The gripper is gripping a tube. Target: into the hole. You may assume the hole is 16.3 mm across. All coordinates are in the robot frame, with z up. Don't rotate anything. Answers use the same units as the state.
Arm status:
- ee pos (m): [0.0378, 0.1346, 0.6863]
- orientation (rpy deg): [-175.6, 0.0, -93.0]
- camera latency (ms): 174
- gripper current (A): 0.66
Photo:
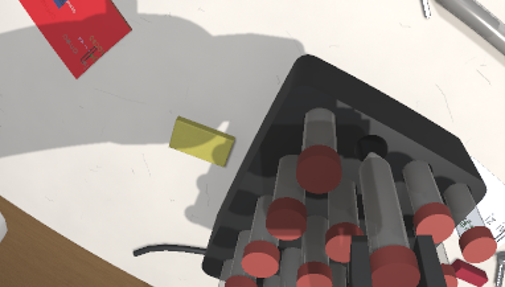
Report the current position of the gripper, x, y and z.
[0.0378, 0.1346, 0.6863]
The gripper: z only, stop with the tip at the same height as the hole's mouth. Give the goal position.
[0.0378, 0.1346, 0.6815]
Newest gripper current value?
0.66 A
